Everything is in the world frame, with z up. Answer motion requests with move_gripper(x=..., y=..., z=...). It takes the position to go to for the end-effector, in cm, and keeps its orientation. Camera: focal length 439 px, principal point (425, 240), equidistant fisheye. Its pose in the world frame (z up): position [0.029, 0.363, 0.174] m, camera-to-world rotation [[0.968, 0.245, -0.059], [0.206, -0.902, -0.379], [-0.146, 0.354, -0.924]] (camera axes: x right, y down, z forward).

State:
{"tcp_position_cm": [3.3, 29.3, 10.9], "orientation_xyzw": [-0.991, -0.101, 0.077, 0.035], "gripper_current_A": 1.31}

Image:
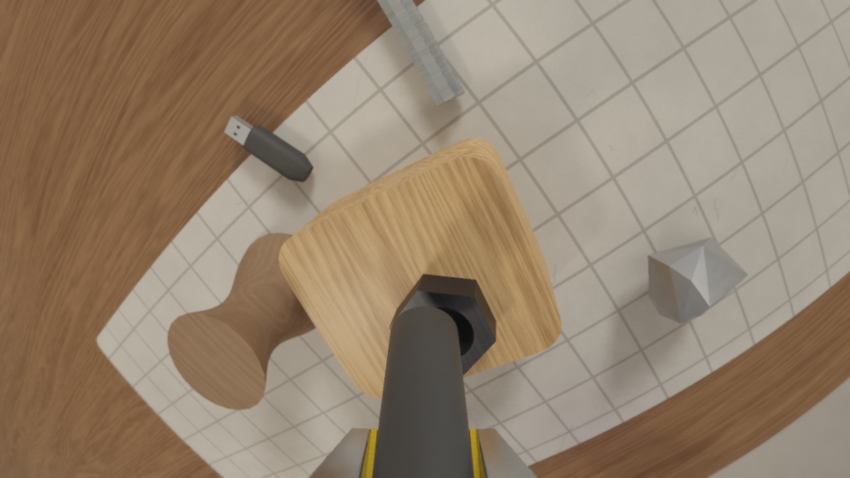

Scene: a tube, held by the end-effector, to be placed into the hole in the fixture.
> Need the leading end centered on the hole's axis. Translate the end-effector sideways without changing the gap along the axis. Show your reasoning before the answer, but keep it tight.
Now at [3.3, 29.3, 10.9]
Move by [0.5, -0.8, 0.0]
x: 3.3 + 0.5 = 3.8
y: 29.3 - 0.8 = 28.5
z: 10.9 + 0.0 = 10.9
=> move_gripper(x=3.8, y=28.5, z=10.9)
